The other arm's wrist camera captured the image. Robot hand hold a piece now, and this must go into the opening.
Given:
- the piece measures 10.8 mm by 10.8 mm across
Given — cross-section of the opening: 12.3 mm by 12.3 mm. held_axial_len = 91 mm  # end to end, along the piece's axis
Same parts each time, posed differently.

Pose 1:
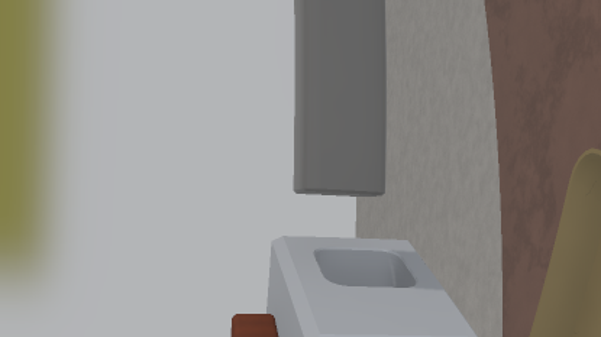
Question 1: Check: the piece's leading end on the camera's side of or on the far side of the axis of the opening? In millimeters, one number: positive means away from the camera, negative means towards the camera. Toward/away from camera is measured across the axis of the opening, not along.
2
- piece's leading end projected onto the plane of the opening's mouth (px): [331, 254]
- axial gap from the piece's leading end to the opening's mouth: 9 mm

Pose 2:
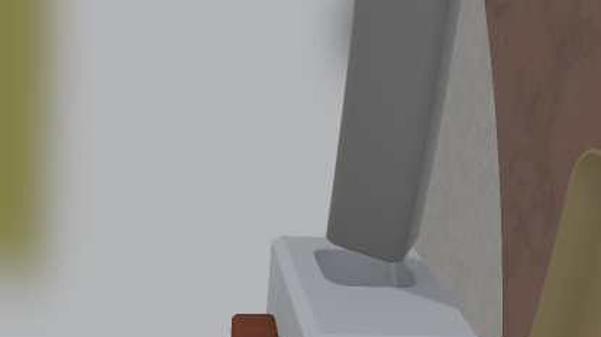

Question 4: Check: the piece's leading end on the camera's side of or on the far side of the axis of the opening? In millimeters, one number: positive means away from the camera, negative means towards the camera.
1
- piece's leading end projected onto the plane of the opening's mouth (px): [369, 262]
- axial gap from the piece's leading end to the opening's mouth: 4 mm

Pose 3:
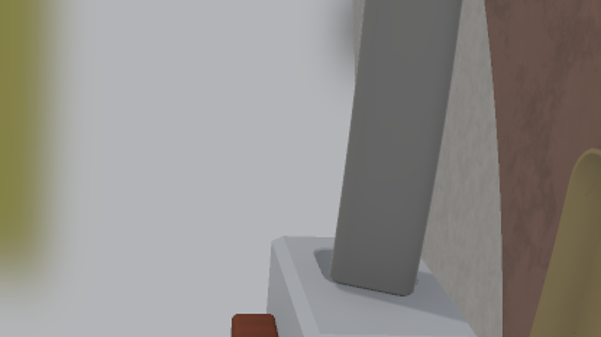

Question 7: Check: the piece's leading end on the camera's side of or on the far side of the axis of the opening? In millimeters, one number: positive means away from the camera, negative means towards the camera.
-4
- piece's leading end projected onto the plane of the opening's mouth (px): [373, 278]
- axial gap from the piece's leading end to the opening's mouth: 0 mm

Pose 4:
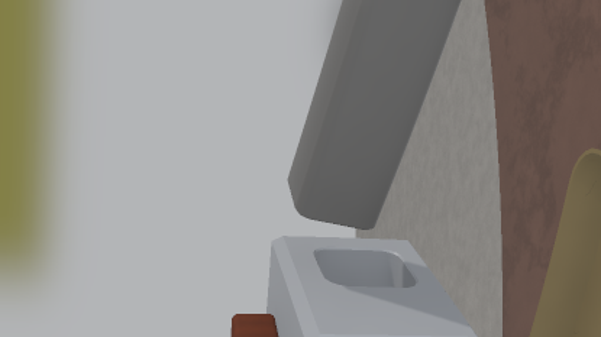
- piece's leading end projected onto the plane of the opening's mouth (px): [324, 261]
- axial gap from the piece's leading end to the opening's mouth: 8 mm

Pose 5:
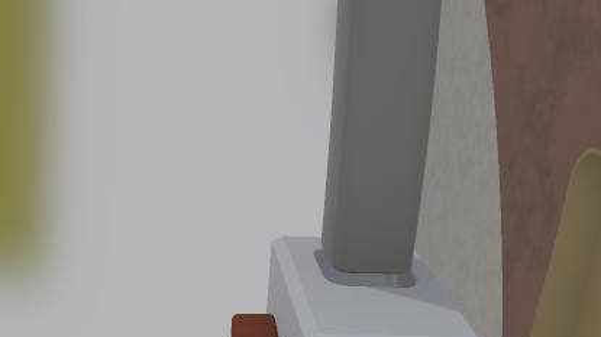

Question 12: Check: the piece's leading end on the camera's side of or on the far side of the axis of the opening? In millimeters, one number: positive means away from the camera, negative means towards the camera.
0
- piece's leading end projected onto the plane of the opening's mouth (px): [364, 264]
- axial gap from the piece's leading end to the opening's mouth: 1 mm

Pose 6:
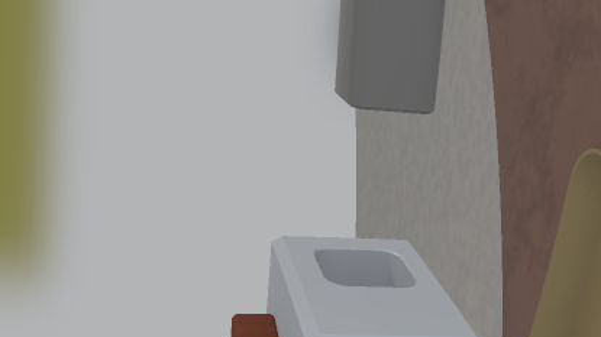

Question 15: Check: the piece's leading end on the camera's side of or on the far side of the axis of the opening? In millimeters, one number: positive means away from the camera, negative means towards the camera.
0
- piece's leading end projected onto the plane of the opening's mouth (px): [364, 266]
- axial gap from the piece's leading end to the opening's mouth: 22 mm

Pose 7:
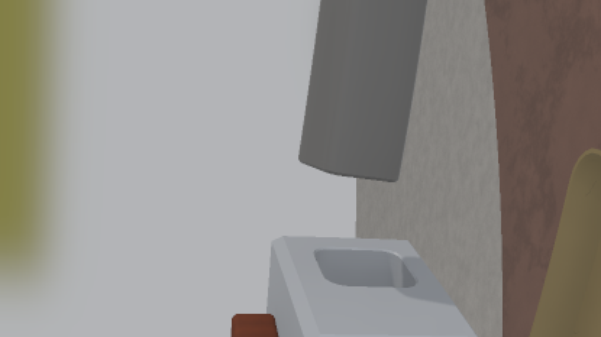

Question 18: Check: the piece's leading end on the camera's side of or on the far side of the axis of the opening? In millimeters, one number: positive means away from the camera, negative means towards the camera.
2
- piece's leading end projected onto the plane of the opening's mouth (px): [338, 258]
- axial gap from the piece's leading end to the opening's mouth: 12 mm
